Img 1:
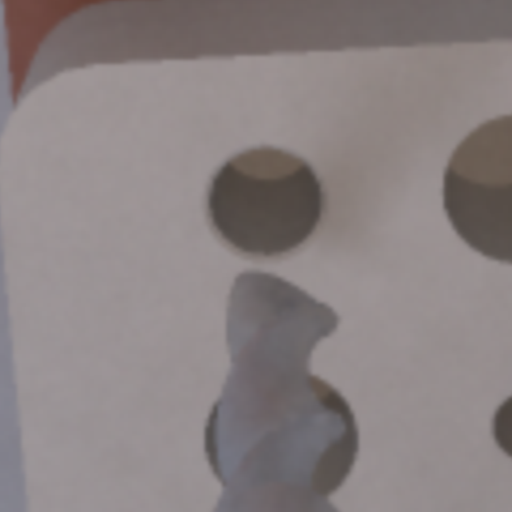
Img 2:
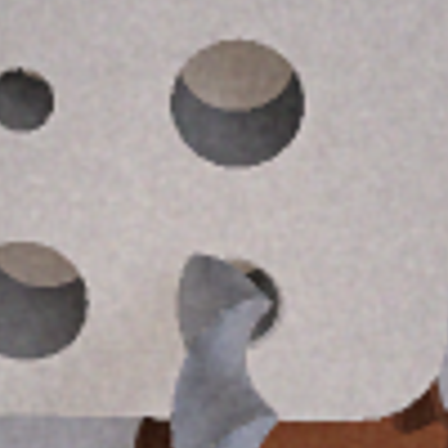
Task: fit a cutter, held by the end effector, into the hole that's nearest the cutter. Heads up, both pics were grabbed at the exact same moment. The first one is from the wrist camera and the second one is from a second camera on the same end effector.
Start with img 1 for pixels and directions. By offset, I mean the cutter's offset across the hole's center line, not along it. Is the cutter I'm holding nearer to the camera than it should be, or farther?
It's farther than it should be.
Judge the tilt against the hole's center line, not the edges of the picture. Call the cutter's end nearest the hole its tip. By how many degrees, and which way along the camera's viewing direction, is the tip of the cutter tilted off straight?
3° away from the camera
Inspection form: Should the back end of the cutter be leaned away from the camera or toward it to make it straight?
The back end should be leaned 3° away from the camera.
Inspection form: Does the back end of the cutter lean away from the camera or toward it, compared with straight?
The back end leans 3° toward the camera.
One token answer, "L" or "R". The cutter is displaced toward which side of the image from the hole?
R
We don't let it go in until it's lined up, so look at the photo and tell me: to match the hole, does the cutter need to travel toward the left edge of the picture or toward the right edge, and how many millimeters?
Toward the left edge, 1.8 mm
